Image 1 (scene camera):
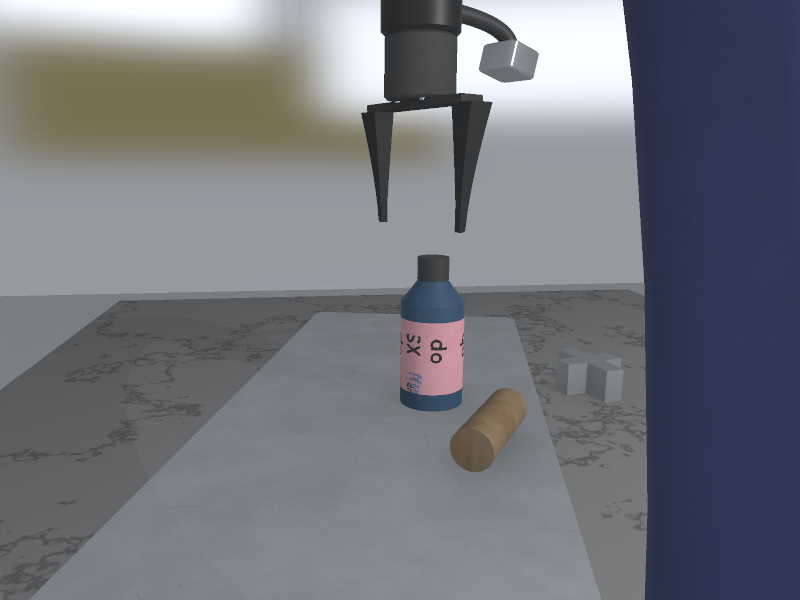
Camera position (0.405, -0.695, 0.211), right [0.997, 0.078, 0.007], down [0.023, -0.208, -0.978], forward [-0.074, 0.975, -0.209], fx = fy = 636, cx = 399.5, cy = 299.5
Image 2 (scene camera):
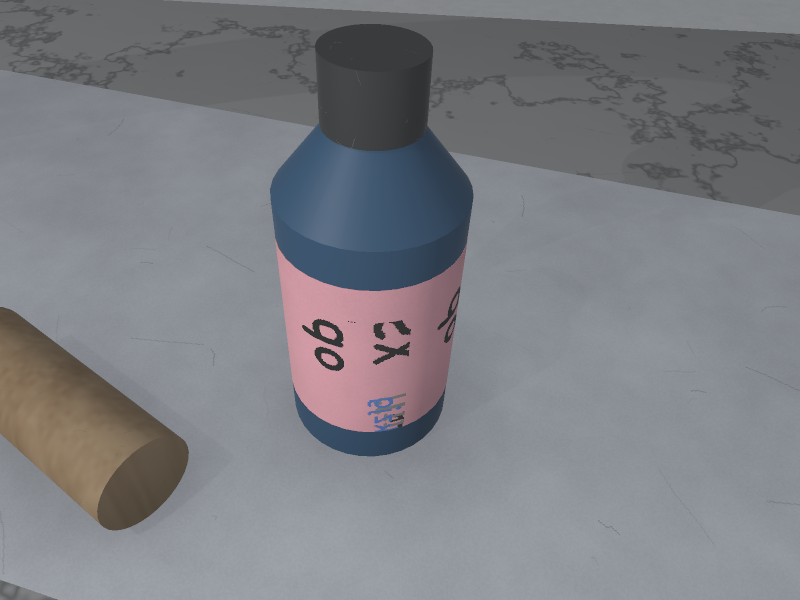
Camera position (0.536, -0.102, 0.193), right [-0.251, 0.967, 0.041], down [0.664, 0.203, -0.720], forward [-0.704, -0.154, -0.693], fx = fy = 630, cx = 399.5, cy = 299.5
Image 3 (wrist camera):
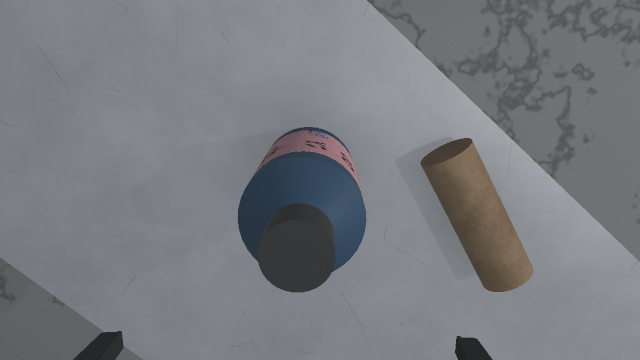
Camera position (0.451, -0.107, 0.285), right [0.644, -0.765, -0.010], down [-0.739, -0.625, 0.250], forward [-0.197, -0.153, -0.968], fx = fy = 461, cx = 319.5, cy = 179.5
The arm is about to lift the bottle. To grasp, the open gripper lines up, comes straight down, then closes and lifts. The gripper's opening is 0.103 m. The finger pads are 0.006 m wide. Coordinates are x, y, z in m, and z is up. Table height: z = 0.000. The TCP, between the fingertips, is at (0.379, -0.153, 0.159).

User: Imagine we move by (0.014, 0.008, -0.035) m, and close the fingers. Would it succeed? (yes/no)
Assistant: yes

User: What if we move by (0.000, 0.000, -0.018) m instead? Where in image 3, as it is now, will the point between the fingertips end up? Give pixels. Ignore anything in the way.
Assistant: (292, 311)

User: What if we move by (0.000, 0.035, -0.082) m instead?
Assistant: (244, 196)
